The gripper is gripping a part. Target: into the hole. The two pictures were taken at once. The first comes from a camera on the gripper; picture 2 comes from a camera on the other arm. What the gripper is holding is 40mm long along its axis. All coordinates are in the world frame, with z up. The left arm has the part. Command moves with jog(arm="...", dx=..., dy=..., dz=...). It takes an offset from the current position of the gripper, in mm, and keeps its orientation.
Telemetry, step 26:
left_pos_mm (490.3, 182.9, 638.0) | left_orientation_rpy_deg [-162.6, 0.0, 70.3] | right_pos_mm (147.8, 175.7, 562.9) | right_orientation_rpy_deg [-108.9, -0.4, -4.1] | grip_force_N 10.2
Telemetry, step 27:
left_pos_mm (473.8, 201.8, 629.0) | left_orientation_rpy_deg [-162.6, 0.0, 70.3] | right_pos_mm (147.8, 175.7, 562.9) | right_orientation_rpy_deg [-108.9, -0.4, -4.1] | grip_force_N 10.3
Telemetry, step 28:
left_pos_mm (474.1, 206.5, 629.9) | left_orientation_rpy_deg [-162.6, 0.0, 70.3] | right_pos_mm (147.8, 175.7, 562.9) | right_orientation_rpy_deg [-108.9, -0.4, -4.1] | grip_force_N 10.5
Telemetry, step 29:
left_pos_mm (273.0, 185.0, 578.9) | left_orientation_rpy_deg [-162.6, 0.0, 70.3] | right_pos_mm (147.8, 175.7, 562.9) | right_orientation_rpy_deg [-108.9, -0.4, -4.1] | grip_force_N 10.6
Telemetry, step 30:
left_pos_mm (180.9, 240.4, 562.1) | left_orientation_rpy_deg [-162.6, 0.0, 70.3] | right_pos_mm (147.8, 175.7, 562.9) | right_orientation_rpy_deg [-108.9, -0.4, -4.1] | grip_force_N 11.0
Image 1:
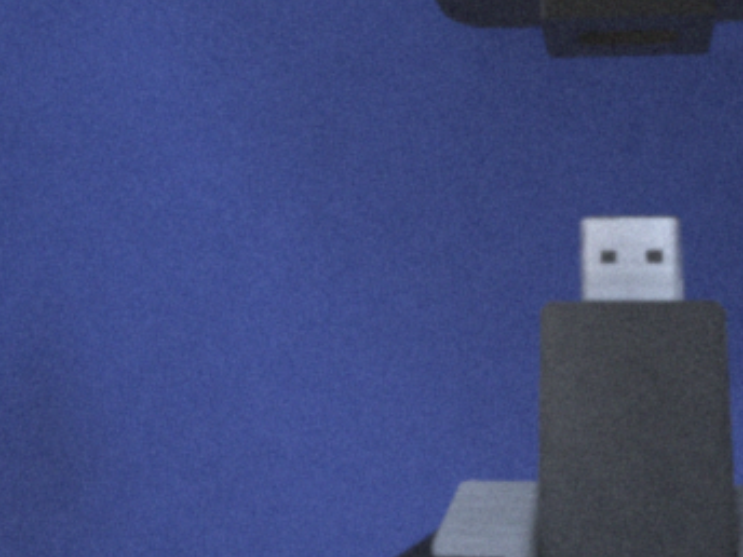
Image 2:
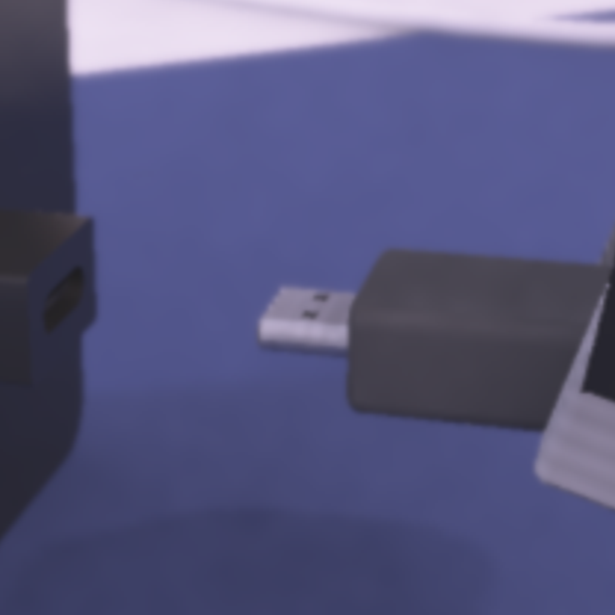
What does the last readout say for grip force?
11.0 N

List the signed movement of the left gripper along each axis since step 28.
(-293.2, 33.9, -67.8)

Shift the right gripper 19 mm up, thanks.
jog(arm="right", dx=0.0, dy=0.0, dz=19.0)
